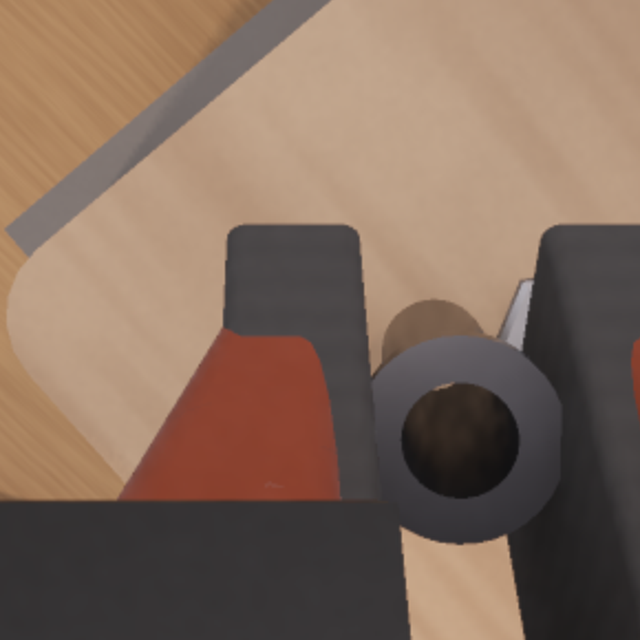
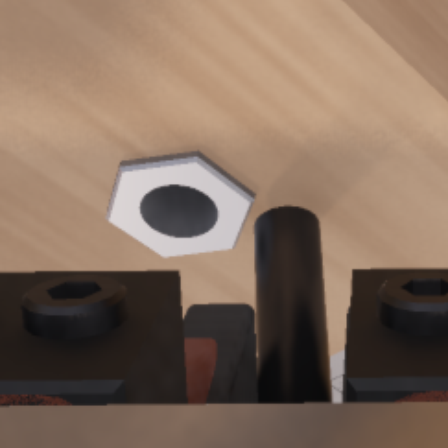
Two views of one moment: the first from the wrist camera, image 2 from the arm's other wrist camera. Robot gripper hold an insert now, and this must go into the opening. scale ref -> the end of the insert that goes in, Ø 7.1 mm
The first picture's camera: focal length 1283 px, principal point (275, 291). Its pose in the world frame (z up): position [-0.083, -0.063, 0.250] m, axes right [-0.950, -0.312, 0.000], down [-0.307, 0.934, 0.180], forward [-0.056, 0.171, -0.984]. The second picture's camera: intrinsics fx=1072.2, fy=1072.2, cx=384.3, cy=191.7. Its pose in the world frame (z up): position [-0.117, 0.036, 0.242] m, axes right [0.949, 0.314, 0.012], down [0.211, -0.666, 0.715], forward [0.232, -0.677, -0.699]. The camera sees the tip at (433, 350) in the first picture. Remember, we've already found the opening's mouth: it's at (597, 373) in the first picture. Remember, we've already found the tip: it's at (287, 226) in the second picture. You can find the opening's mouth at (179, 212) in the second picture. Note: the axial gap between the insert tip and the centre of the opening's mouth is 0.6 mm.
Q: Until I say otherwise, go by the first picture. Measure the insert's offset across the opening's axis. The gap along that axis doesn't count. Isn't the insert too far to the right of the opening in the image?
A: No
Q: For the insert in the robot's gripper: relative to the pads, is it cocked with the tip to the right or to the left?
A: Right
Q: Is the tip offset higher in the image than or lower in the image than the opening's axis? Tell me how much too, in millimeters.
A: Higher, 1.8 mm
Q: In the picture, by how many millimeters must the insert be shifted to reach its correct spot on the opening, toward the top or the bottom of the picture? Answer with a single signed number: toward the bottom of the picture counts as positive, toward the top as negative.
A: +1.8 mm
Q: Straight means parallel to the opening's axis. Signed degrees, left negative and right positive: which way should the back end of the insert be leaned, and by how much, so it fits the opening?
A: +4.8°
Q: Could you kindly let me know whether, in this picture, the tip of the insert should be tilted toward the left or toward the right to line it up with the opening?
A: The tip should be tilted toward the left.
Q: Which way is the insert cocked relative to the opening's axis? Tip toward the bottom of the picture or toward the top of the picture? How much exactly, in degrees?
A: Down, 5.2 deg
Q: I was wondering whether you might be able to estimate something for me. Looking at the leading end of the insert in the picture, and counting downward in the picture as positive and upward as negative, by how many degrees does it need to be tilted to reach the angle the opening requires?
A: -5.2°
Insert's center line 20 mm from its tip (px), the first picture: (448, 402)
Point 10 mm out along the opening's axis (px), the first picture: (637, 413)
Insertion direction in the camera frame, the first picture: [0.00, -0.18, 0.98]
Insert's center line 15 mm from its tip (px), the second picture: (292, 347)
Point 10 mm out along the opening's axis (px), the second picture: (166, 285)
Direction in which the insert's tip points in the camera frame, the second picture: [-0.10, -0.77, 0.63]
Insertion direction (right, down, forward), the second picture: [-0.01, -0.72, 0.70]
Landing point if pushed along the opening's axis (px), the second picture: (287, 222)
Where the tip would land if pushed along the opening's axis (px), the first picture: (432, 348)
